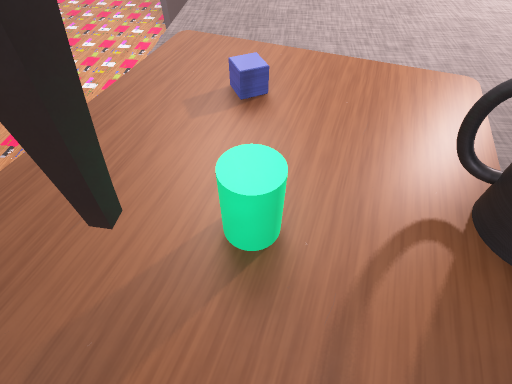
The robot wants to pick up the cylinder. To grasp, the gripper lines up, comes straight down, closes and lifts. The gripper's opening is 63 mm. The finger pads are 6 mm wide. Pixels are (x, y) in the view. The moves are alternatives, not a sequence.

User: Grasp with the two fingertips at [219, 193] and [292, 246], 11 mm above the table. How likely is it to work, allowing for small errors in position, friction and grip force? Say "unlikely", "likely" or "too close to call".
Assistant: likely

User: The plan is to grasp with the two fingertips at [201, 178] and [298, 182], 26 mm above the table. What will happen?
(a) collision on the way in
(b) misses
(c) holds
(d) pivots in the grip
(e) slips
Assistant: e

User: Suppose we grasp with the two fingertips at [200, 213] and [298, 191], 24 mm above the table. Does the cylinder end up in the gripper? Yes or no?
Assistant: Yes
